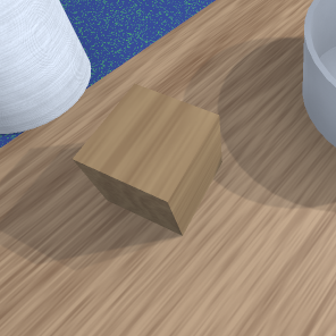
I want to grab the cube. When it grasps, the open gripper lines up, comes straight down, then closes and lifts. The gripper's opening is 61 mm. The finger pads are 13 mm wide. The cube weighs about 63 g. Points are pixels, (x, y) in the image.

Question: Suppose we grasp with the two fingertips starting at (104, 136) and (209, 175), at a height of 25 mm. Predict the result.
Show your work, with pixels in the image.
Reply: Way in: clear.
The fingers overlap it by 23 mm from their tips.
Width at the pads: 47 mm
Once gripped, the pads press on it head-on.
Weight: about 63 g
Center of mass: (159, 160), 2 mm horizontally from the middle of where it's gripped
The pads can hold that.
Answer: It's held firmly, and lifts cleanly.
